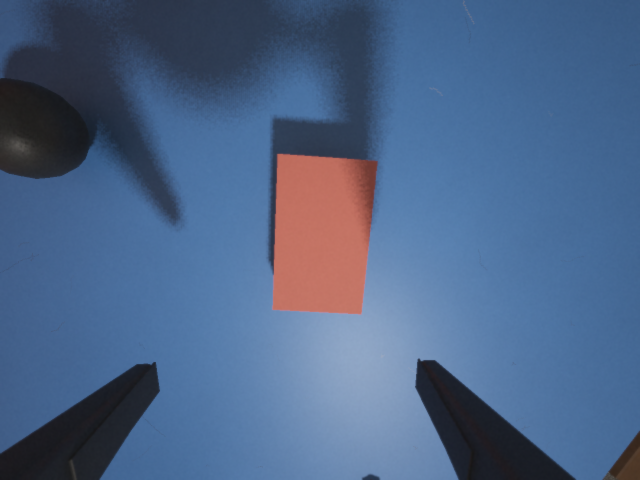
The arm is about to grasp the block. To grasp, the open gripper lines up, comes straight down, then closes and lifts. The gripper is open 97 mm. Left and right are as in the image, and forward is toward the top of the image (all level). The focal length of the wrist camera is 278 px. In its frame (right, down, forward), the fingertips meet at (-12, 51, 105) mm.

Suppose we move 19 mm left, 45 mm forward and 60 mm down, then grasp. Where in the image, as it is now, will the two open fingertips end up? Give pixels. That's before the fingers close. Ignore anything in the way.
(172, 230) and (349, 229)

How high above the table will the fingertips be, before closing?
9 mm

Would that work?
No

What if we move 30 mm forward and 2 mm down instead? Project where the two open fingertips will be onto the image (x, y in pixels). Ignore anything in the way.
(150, 300) and (420, 298)

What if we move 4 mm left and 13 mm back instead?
(152, 405) and (404, 401)

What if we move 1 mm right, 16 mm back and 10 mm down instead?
(177, 393) and (406, 389)

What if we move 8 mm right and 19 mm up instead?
(151, 420) and (465, 414)
